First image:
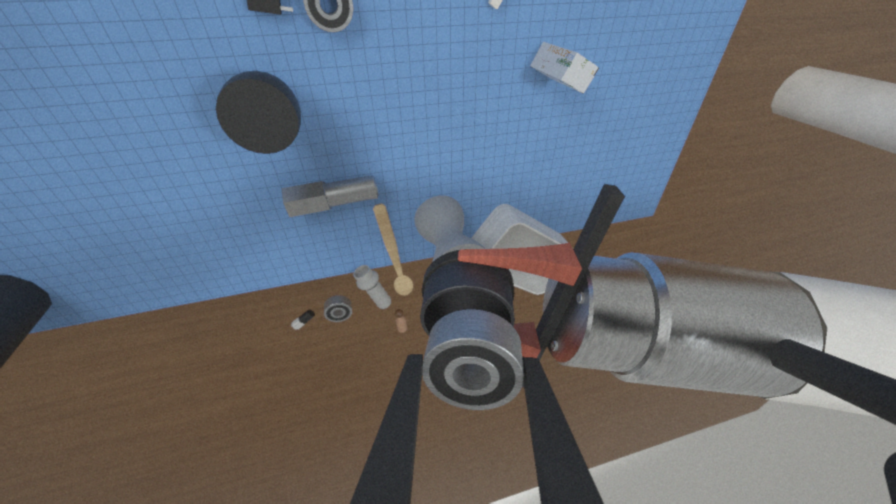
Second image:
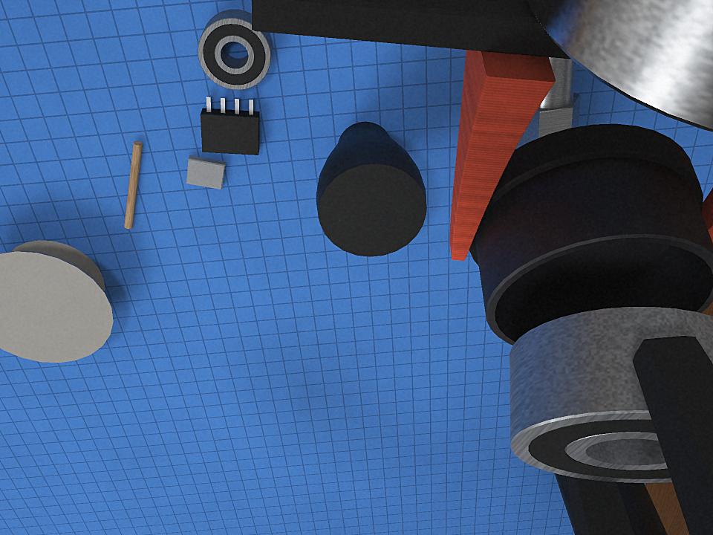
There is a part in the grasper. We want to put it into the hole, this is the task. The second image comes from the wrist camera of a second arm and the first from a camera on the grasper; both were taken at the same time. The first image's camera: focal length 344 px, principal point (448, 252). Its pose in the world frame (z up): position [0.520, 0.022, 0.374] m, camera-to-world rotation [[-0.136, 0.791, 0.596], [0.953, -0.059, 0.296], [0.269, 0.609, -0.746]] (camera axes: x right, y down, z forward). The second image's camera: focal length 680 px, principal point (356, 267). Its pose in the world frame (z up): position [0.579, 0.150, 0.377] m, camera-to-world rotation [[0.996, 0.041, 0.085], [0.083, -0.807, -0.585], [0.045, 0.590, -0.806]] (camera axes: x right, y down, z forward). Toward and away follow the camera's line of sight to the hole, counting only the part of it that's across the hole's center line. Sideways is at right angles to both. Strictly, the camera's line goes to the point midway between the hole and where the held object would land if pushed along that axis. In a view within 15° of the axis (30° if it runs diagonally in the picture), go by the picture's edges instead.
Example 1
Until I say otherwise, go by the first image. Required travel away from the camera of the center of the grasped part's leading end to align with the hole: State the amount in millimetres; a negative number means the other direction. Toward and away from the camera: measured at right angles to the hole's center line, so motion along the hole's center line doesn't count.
-0.5
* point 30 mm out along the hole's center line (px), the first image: (465, 381)
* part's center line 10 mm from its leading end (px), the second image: (629, 414)
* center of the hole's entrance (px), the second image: (600, 304)
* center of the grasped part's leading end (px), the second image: (624, 358)
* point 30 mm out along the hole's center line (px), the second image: (640, 462)
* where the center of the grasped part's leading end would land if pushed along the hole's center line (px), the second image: (607, 294)

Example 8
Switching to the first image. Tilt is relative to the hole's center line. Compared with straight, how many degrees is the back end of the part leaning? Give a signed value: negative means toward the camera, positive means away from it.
-7.1°

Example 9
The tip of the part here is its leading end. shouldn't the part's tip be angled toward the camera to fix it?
yes
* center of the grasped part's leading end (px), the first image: (474, 346)

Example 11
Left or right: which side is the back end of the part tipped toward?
Left

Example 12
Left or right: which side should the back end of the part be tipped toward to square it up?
Right
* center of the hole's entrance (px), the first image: (467, 321)

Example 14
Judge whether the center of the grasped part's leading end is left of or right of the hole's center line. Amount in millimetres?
3.3 mm right

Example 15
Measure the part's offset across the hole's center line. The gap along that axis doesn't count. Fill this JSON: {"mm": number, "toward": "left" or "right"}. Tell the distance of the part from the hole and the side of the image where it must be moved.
{"mm": 3.3, "toward": "left"}
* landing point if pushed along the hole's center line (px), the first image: (474, 322)
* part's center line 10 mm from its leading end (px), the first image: (472, 364)
